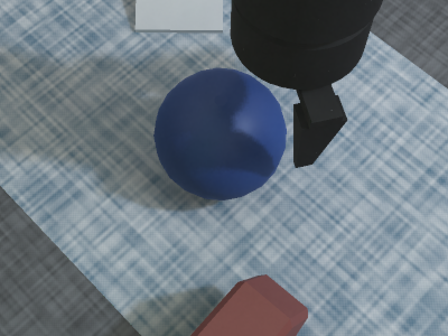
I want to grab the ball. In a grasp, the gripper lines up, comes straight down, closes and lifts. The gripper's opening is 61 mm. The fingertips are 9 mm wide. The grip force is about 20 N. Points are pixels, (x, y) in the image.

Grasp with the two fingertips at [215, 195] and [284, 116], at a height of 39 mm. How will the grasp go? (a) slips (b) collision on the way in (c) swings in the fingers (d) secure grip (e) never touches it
b
